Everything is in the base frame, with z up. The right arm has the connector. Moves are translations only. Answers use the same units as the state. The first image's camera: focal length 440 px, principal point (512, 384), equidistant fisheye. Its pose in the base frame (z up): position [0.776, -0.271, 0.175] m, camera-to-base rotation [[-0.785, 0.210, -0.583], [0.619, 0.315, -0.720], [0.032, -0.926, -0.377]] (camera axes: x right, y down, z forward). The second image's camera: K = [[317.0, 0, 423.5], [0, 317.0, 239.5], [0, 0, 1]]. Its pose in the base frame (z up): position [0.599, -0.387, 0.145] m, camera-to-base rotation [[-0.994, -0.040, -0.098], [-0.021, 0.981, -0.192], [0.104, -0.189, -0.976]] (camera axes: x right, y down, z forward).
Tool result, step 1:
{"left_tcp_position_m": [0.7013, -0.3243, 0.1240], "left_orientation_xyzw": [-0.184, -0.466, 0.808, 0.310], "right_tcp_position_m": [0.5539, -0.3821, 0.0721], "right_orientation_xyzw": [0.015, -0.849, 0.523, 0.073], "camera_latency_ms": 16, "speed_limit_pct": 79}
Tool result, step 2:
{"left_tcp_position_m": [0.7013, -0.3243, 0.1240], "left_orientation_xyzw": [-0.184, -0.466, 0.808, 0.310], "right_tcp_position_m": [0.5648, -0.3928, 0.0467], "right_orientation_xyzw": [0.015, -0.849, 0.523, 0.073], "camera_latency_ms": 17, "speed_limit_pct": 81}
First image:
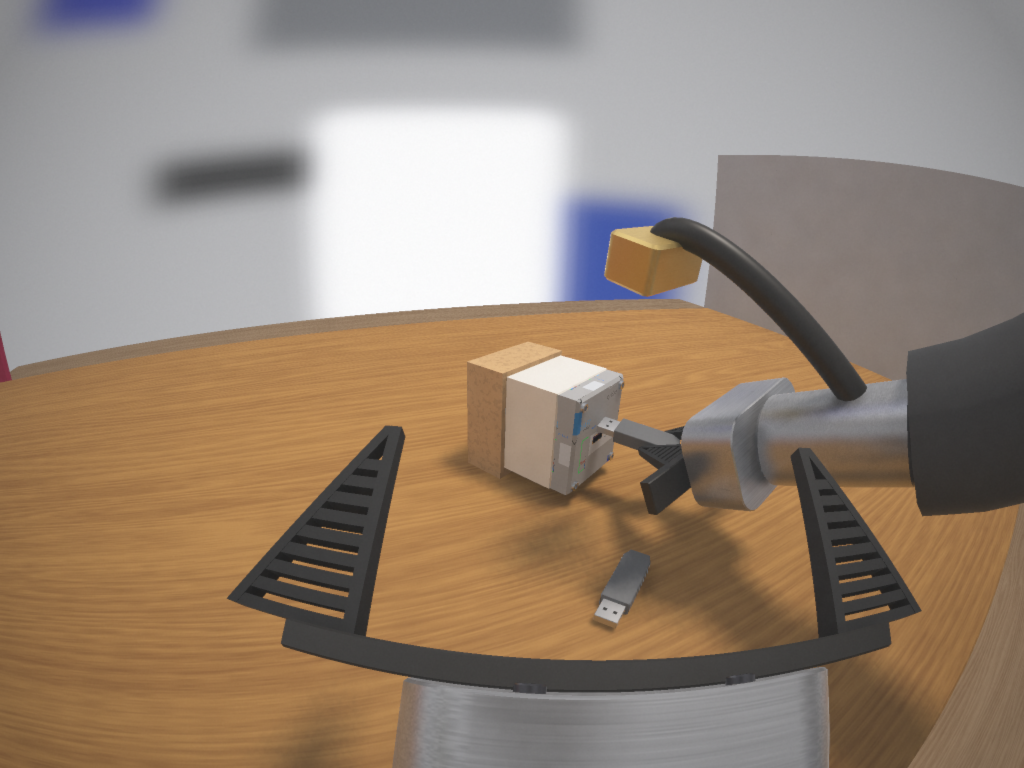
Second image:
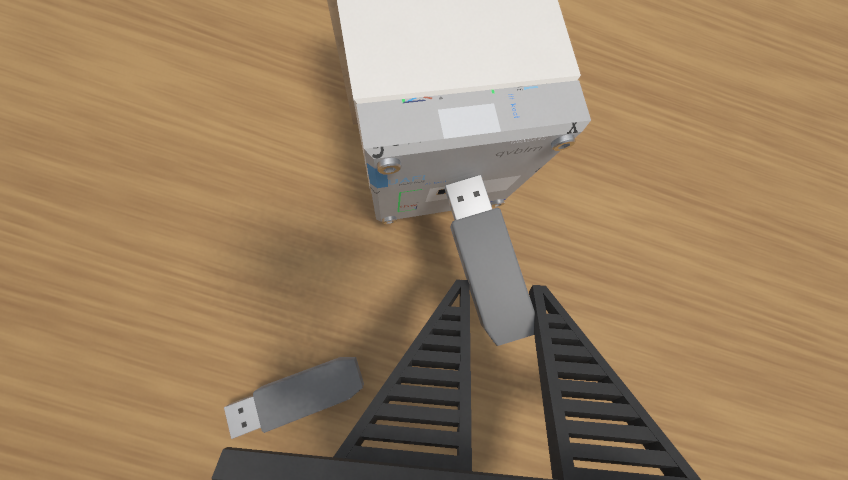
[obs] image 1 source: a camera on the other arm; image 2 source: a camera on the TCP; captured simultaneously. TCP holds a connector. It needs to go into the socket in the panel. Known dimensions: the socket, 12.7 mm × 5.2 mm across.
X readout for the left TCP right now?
0.7013 m

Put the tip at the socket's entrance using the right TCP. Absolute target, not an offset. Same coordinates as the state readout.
[0.5651, -0.3936, 0.0367]
